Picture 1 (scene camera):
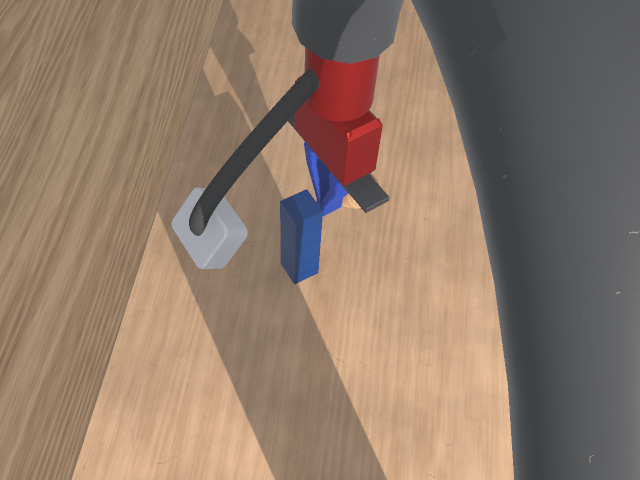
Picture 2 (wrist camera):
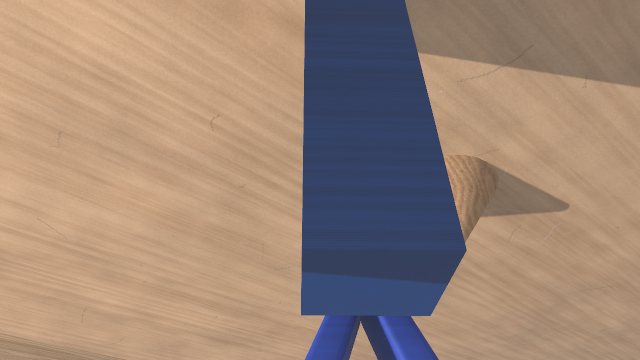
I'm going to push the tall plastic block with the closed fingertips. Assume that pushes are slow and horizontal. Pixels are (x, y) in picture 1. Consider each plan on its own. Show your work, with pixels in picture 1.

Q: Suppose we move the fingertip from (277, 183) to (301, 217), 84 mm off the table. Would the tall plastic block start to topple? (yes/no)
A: Center of mass: (300, 239)
The push is 84 mm up, and the edge of the base is 13 mm past the center of mass.
Tipping takes table friction over about 0.2, and most tables have more.
Answer: yes

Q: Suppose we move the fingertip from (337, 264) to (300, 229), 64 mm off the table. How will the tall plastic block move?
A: Center of mass: (300, 239)
The push is 64 mm up, and the edge of the base is 14 mm past the center of mass.
Tipping takes table friction over about 0.2, and most tables have more.
Answer: It starts to tip over.
